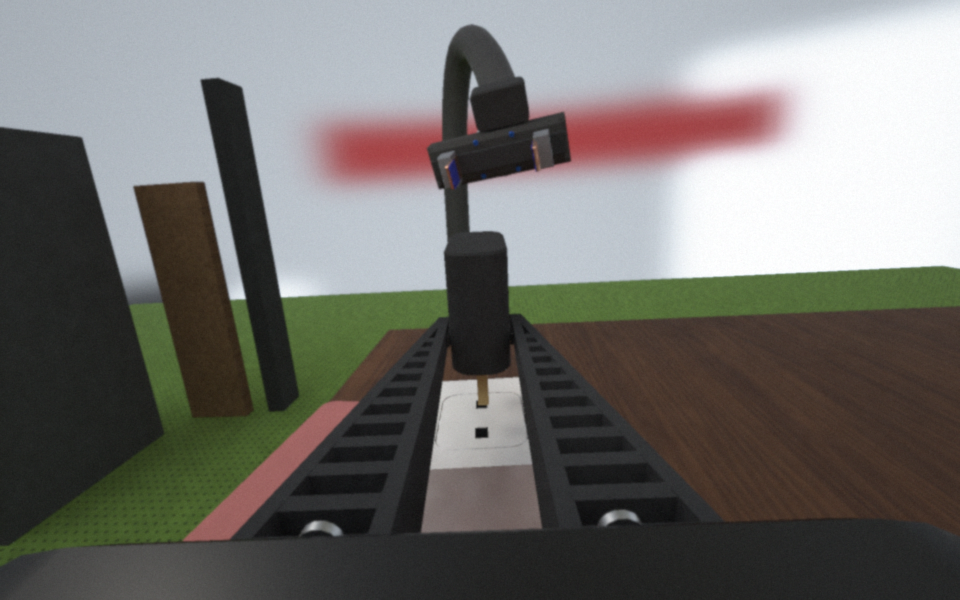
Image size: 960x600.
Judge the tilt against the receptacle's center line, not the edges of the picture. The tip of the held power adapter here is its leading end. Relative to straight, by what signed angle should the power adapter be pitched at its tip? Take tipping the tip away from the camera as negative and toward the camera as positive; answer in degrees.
+4°
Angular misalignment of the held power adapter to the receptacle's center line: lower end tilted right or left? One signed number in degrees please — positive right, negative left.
-1
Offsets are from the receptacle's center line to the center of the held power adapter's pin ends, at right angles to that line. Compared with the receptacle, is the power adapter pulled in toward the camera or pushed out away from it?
Pushed out
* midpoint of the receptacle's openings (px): (481, 417)
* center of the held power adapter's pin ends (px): (483, 386)
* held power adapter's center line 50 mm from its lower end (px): (477, 265)
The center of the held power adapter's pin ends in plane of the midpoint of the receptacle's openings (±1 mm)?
no
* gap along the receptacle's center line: 0.0118 m
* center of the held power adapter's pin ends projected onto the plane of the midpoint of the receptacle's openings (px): (485, 412)
